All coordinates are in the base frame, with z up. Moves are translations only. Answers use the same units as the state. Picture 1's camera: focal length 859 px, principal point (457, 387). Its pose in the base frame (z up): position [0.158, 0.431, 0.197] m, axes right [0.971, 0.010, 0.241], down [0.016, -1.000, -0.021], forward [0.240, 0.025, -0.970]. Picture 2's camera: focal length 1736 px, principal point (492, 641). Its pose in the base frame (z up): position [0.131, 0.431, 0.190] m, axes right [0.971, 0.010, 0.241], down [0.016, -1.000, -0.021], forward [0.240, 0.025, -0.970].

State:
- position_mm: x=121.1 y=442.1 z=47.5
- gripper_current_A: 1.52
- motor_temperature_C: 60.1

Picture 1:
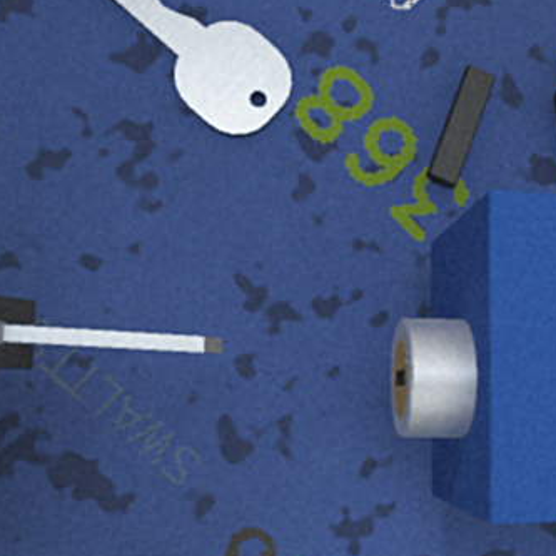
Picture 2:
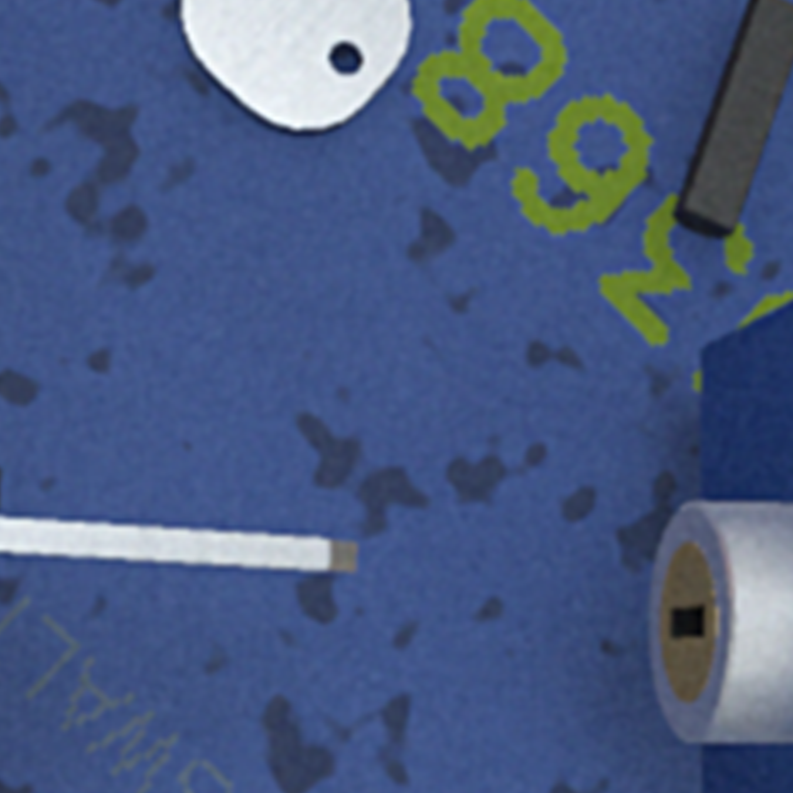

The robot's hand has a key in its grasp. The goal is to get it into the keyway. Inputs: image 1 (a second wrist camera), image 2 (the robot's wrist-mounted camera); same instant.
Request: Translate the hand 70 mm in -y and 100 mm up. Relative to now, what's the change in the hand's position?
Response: x=0.0 y=-70.0 z=100.0
